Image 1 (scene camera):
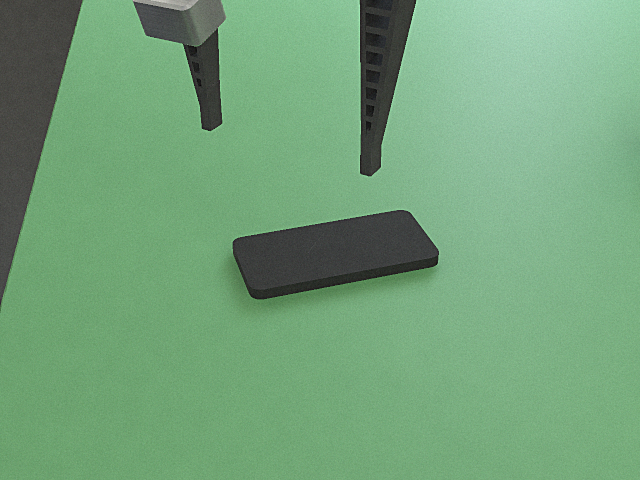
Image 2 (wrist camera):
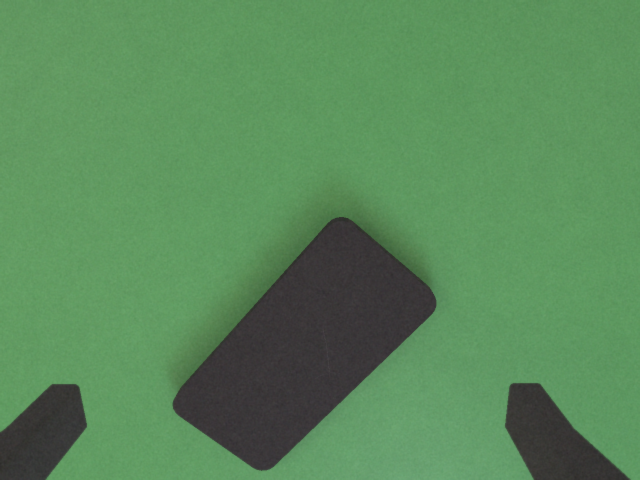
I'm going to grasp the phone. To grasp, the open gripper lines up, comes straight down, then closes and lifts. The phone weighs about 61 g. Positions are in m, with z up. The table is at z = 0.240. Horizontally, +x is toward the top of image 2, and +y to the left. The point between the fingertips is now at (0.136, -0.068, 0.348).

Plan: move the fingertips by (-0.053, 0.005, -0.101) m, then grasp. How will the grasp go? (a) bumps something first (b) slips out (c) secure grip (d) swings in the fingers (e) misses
a
